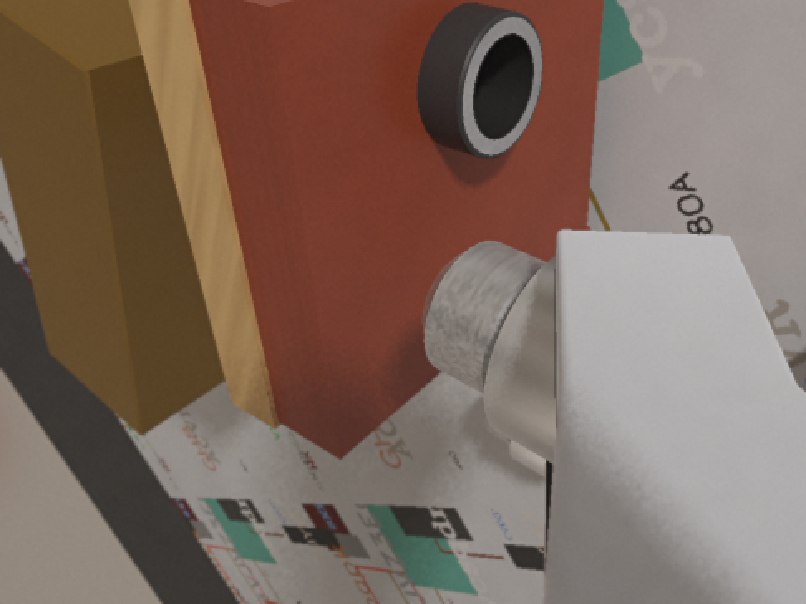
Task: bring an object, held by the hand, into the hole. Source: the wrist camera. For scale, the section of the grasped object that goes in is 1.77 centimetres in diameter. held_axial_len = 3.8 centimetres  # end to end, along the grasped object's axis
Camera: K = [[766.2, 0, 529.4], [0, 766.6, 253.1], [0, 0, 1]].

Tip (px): [454, 298]
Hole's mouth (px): [504, 87]
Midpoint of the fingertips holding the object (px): [628, 365]
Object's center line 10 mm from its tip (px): [517, 328]
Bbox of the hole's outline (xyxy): [472, 33, 533, 139]
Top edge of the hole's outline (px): [521, 36]
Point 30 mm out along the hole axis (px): [667, 131]
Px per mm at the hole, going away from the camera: 3.3
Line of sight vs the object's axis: 59°
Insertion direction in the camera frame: [-0.83, -0.32, 0.45]
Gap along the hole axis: 20.2 mm
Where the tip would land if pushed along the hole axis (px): [341, 248]

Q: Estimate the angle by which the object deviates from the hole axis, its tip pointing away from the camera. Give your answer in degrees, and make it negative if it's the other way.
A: +1

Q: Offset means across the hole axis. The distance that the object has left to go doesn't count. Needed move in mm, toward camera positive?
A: -27.1 mm

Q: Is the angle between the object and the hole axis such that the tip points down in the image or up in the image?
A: Up

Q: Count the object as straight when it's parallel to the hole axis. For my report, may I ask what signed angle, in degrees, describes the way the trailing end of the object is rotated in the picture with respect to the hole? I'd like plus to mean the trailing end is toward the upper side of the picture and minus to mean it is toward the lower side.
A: -2°
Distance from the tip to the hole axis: 41.4 mm
